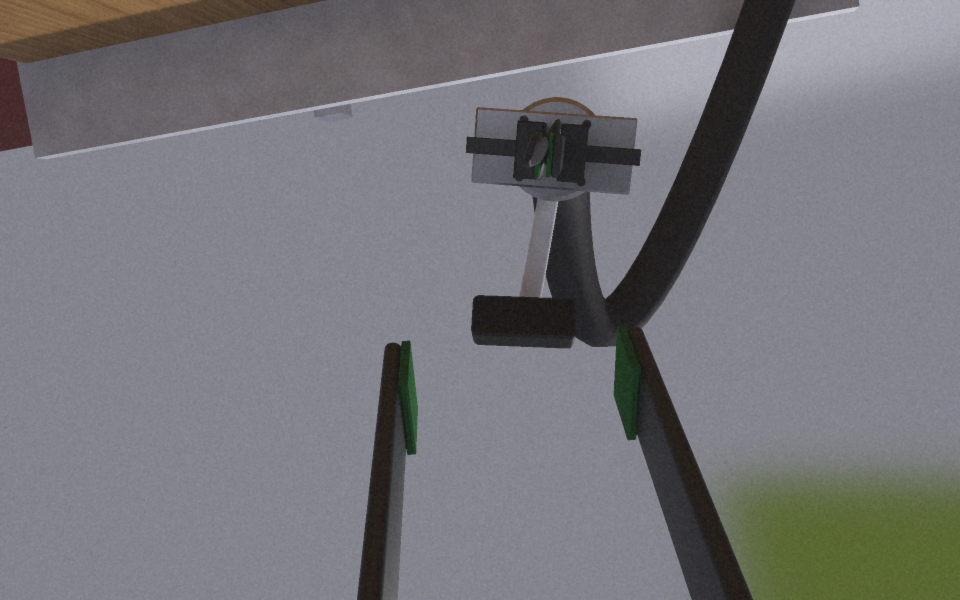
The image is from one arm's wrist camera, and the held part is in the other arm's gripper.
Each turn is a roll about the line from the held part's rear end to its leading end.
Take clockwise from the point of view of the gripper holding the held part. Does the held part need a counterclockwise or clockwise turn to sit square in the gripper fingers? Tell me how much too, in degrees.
clockwise, 15.4°
